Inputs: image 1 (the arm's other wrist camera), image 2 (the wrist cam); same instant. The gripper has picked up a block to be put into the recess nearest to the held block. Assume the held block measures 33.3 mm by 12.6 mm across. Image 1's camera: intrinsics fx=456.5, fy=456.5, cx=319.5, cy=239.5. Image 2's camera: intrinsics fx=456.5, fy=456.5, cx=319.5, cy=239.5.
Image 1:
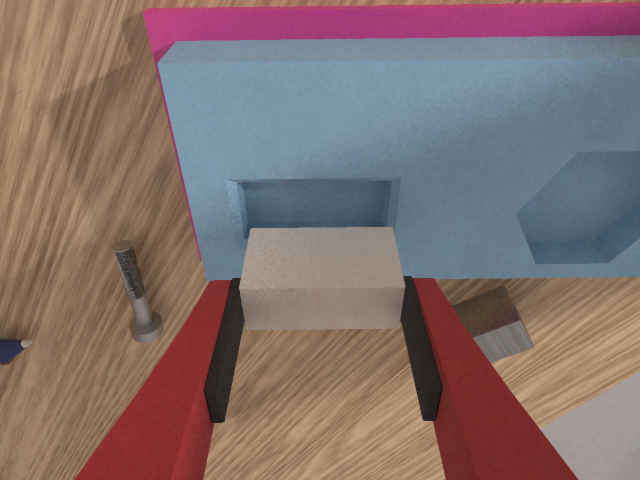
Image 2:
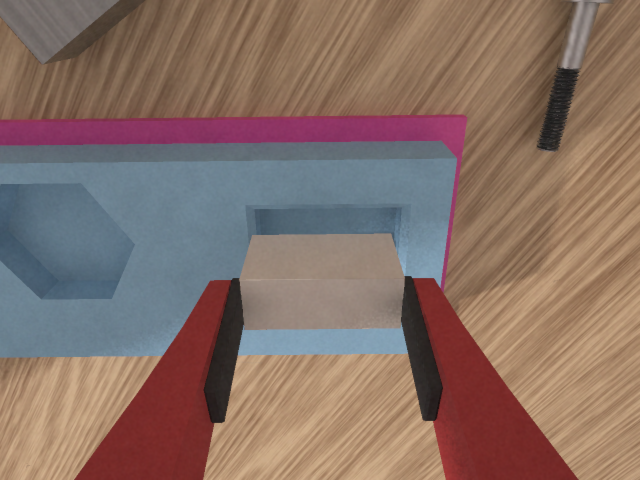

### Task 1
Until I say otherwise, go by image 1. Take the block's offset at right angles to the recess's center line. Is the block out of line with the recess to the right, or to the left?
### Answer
right

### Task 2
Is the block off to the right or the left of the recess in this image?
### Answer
The right

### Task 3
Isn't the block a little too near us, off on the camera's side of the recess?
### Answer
No

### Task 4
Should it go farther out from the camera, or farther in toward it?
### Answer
Farther in toward the camera, 1.7 mm.
